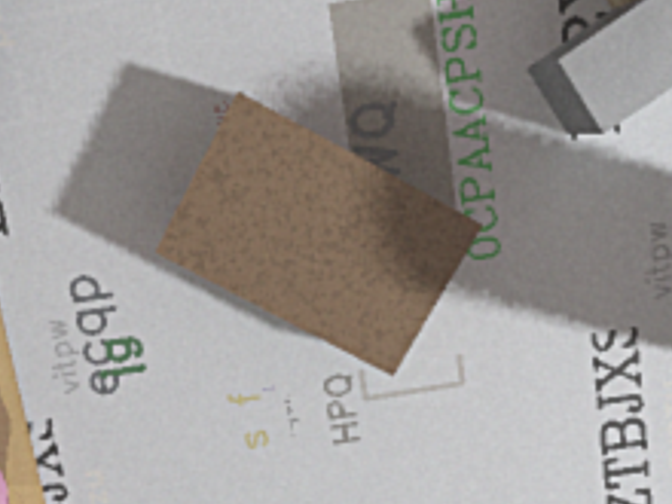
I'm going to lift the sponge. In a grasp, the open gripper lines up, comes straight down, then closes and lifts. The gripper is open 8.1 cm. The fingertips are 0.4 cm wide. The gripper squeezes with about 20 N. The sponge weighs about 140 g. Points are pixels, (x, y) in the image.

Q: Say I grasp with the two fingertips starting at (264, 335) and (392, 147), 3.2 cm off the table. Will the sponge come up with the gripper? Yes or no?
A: No
